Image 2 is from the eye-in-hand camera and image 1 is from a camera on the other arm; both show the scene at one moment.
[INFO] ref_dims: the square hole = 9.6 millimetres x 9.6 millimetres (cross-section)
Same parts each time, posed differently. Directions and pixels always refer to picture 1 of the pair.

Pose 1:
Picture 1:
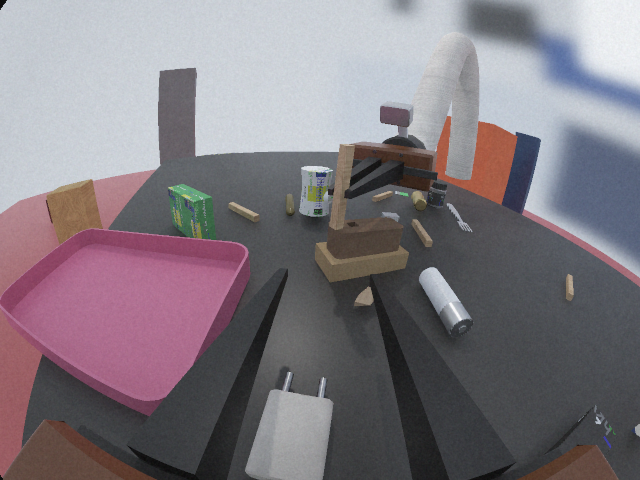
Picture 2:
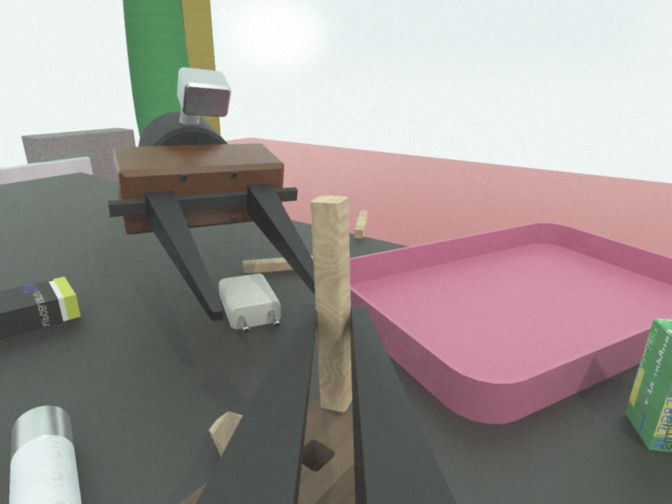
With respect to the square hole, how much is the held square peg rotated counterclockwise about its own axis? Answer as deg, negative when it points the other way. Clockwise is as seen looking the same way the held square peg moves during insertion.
18
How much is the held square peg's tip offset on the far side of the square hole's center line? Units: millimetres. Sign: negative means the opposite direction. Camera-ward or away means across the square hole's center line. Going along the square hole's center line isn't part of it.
-16.8
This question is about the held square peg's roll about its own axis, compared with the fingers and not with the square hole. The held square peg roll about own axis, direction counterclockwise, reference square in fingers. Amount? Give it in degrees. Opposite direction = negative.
-20
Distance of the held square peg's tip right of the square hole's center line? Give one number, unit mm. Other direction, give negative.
-14.4
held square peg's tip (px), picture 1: (336, 226)
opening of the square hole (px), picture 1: (352, 224)

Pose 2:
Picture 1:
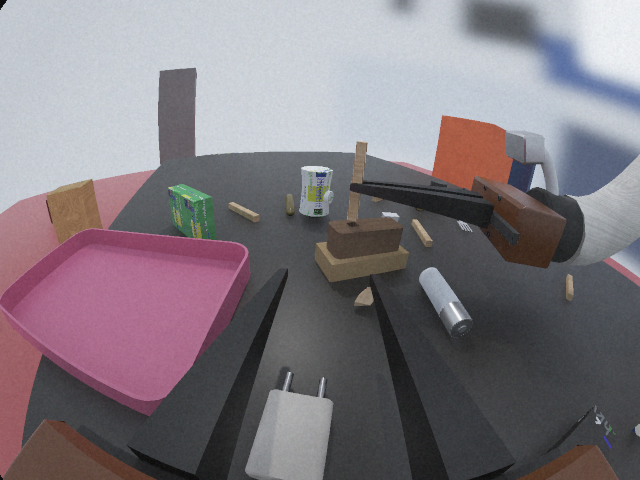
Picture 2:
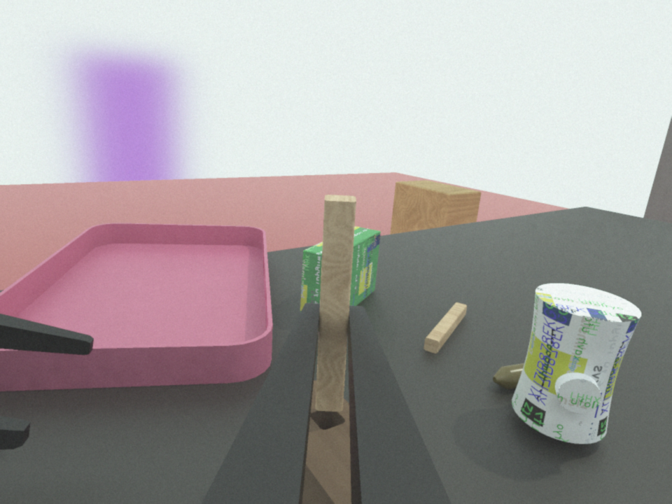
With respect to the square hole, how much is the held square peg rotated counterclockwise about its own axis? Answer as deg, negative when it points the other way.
-33
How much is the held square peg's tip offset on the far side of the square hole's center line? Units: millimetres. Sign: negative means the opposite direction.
0.4
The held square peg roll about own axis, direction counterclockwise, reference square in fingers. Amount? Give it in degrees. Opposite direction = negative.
0
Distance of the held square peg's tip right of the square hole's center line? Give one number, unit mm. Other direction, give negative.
-1.3
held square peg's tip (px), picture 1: (352, 218)
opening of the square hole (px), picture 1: (352, 224)

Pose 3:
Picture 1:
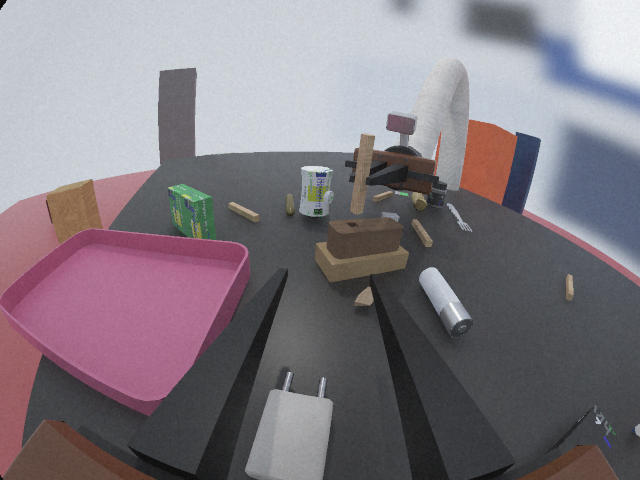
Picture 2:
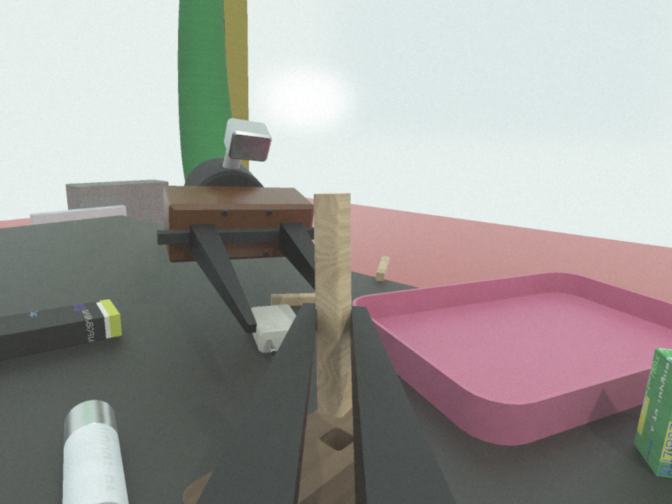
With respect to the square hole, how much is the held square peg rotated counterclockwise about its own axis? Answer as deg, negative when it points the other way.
15
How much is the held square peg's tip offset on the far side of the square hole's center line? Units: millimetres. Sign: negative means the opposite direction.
1.2
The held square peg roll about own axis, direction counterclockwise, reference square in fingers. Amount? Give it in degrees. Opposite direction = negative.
-27
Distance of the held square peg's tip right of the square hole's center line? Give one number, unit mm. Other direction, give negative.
1.8
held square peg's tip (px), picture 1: (356, 211)
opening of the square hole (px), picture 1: (352, 224)
